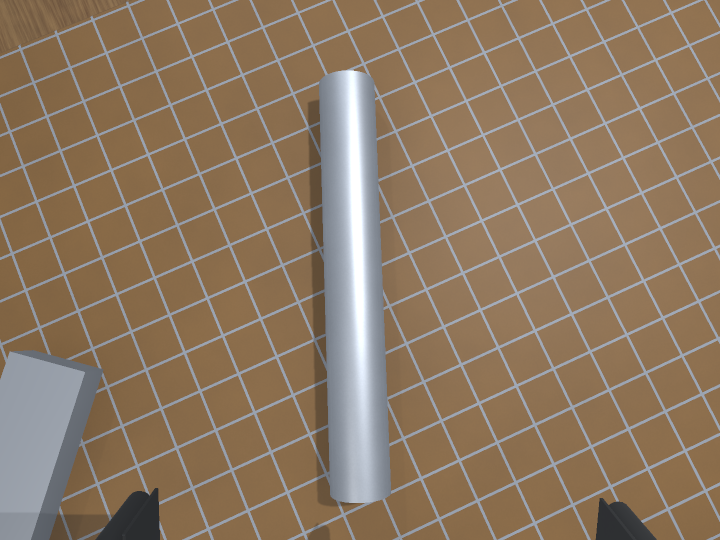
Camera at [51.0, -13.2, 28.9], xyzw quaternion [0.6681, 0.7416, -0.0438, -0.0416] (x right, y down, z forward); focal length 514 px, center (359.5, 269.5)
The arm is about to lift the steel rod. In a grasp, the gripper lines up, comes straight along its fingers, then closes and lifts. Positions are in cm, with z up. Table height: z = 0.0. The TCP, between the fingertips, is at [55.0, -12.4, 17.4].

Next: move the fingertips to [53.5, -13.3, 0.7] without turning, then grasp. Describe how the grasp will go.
It swings in the fingers, since they grip too far from its center of mass.

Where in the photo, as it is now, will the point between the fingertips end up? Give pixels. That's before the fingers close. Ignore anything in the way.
[352, 380]

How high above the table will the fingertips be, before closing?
0.7 cm

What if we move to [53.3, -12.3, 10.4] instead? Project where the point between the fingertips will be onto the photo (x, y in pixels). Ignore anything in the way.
[378, 401]

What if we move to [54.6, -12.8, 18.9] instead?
[360, 534]
